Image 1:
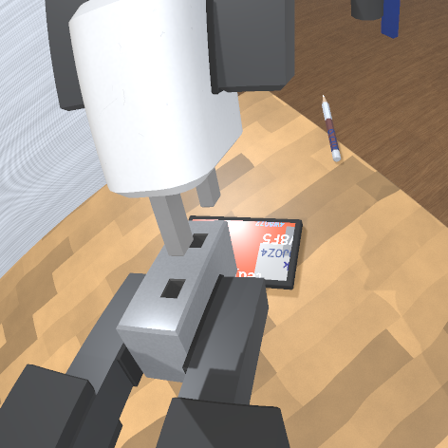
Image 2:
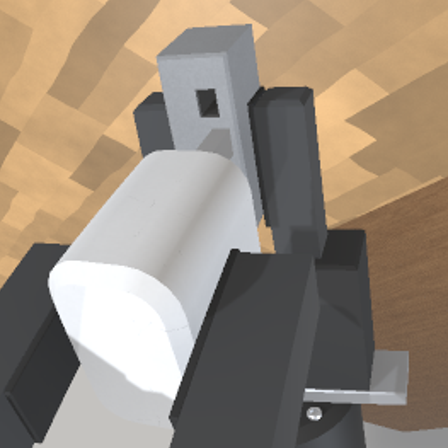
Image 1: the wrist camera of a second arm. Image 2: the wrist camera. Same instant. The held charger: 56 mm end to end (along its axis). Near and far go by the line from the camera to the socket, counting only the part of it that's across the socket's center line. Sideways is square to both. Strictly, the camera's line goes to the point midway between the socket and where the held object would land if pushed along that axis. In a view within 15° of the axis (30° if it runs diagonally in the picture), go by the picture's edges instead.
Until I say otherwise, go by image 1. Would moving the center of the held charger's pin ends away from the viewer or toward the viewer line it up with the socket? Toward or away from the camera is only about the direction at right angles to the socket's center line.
Away

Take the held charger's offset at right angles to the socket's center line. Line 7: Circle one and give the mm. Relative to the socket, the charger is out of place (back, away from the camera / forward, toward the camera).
Forward, toward the camera, 6.1 mm

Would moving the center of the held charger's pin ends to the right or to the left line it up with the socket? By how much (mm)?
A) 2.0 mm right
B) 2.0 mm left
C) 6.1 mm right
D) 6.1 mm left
D

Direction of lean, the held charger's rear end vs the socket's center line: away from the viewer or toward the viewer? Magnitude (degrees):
1.5° away

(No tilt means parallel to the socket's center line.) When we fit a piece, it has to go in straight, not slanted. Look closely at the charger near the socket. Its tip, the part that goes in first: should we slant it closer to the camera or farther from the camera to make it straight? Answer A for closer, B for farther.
B
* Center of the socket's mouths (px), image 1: (185, 262)
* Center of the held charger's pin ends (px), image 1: (197, 223)
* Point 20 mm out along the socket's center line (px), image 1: (168, 202)
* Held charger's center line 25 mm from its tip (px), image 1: (174, 129)
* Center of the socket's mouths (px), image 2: (215, 143)
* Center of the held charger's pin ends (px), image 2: (230, 183)
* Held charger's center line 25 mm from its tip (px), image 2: (191, 249)
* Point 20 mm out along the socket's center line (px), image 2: (188, 186)
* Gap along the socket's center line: 14.9 mm
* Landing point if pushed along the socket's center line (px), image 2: (247, 152)
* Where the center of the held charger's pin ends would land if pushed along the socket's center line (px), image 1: (209, 268)

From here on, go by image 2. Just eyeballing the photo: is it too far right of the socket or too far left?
It's too far right.

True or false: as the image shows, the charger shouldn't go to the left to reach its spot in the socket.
False
